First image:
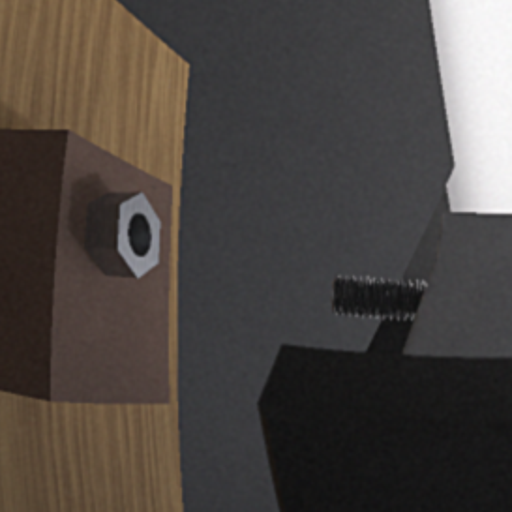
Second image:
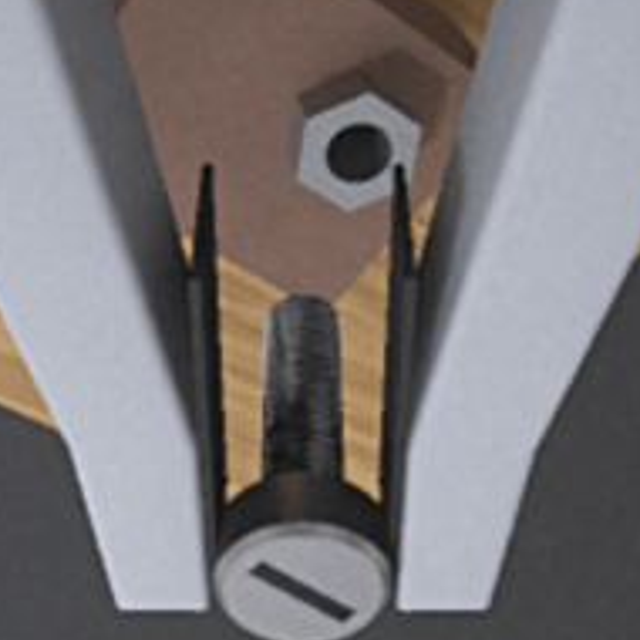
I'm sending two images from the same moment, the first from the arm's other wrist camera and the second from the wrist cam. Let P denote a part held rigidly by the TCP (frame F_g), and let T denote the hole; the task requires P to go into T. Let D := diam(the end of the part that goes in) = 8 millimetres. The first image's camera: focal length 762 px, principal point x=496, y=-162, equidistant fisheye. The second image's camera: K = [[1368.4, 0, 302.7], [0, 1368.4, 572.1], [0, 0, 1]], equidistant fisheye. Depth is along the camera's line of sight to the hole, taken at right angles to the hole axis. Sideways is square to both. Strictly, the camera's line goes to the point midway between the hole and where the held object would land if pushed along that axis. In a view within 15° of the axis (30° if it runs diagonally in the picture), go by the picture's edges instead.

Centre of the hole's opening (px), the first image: x=139, y=234
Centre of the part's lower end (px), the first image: x=335, y=295
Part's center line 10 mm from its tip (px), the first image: x=390, y=299
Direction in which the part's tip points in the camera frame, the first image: [-1.00, -0.01, -0.01]
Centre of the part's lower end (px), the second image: x=303, y=321
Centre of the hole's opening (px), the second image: x=359, y=153
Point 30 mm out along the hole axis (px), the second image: x=414, y=276
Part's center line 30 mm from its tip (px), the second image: x=303, y=524
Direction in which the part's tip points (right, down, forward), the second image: [0.00, -0.73, 0.68]
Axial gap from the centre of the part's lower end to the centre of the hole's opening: 36.4 mm
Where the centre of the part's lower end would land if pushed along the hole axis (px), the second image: x=254, y=163
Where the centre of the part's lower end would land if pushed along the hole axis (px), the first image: x=160, y=292
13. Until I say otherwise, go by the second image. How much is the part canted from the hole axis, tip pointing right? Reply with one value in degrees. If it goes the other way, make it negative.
10
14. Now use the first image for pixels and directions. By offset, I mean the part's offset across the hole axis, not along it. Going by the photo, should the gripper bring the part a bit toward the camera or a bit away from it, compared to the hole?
A bit toward the camera, 7.1 mm.
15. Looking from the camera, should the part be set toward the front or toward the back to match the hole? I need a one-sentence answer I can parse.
It should be set toward the front.
